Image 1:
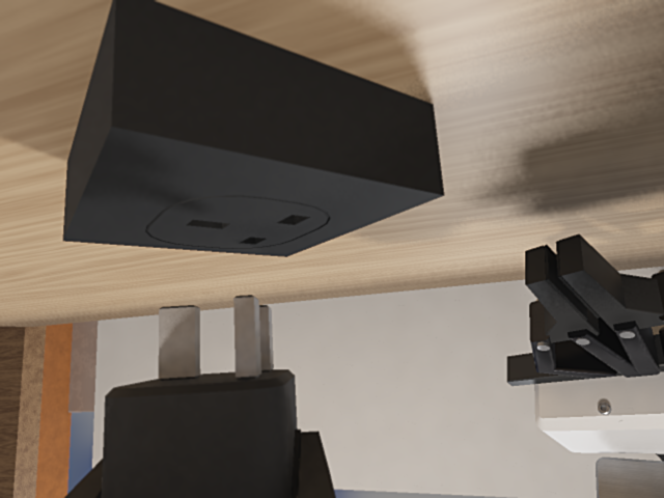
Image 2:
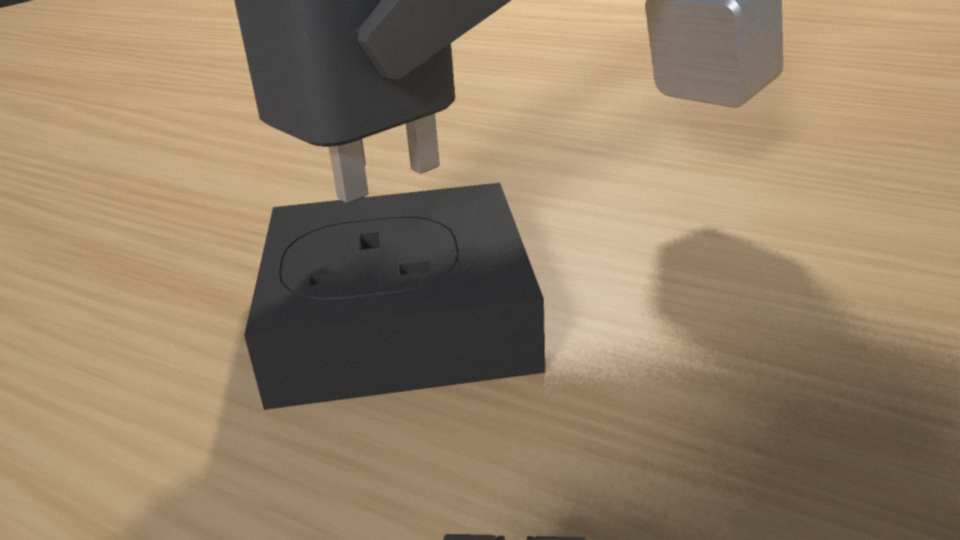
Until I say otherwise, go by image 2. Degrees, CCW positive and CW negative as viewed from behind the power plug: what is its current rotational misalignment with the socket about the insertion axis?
35.0°

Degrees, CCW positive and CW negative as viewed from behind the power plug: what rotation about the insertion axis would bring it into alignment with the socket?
-35.0°

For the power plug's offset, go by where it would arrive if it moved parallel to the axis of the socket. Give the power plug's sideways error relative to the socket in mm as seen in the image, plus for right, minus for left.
+2.6 mm

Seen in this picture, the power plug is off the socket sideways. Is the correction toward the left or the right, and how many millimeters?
Toward the left, 2.6 mm

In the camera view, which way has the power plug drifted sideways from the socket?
To the right

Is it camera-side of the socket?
No.

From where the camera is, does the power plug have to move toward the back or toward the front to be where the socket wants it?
front

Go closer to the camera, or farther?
Closer.
